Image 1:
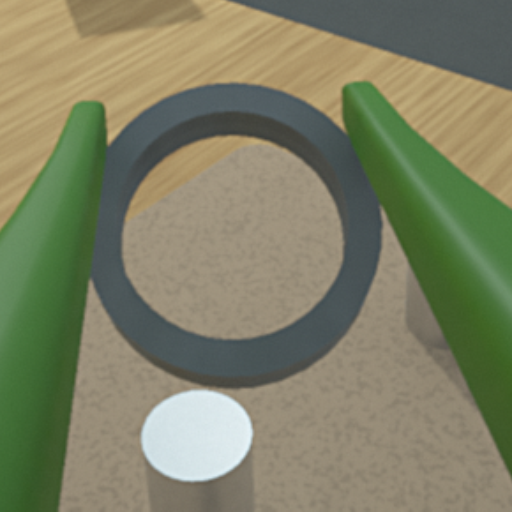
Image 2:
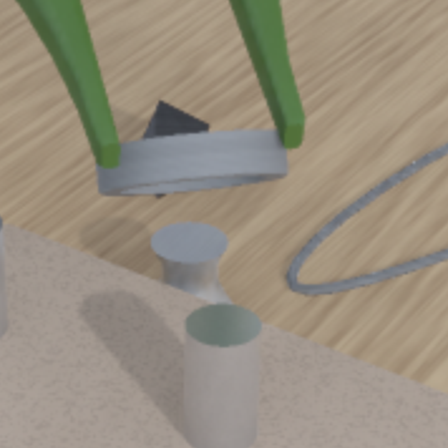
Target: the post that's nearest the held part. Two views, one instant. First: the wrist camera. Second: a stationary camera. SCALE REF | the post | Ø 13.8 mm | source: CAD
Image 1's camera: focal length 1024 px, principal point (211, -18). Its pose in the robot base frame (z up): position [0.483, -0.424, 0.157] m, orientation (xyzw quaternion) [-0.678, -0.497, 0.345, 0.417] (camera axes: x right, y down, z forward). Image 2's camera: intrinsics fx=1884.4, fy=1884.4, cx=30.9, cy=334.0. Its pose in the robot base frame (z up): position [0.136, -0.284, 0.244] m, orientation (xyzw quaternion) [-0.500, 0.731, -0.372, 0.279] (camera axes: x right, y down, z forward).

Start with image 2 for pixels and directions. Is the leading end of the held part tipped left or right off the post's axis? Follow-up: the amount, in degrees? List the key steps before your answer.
Leading end at (193, 185)
10 mm back along its center line: (187, 127)
If it were straight, that would be at (194, 133)
The difference has a component of 6.6 px left
At about 5.93 px/mm, that's 6.6 / 5.93 = 1.1 mm
Its top leans asin(1.1 / 10) = 6° that way, so its leading end points right
Answer: Right, 6 degrees

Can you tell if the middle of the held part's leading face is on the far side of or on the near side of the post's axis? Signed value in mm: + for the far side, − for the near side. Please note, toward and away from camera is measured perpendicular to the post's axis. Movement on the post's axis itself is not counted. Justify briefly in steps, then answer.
Image 2: leading end at (193, 185), post at (223, 324)
Image 1: leading end at (232, 239), post at (196, 433)
Let g be the gap along the axis, d the offset away from image 2's camera, and s the offset to the right in image 2
s ≈ -5.7 mm
In image 2 it looks 23.7 mm out along the axis: 0.83 g + 0.56 d + 0.01 s = 23.7
In image 1 it looks 19.9 mm out along the axis: 0.67 g - 0.72 d + 0.18 s = 19.9
Solving: g = 29.6 mm, d = -1.5 mm
Answer: -1.5

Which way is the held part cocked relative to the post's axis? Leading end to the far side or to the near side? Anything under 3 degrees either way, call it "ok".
Near side

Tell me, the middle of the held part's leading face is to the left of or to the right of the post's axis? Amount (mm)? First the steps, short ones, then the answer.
Leading end at (193, 185), post at (223, 324)
Gap along the axis ≈ 29.7 mm
Pushed straight on, it lands at (191, 328)
Its miss has a component of 31.7 px left
Scale that way ≈ 5.58 px/mm
Offset = 31.7 / 5.58 = 5.7 mm
Answer: Left, 5.7 mm
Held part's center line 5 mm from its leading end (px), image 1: (231, 225)
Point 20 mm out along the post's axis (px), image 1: (186, 310)
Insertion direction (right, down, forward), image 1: [0.05, 0.91, 0.41]
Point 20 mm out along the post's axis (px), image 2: (225, 230)
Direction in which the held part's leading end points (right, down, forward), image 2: [0.09, 1.00, 0.01]
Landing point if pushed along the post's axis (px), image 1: (242, 428)

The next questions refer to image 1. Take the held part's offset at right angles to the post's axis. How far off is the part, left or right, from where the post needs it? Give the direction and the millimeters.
5.9 mm right

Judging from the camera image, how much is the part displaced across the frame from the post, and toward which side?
5.9 mm toward the right
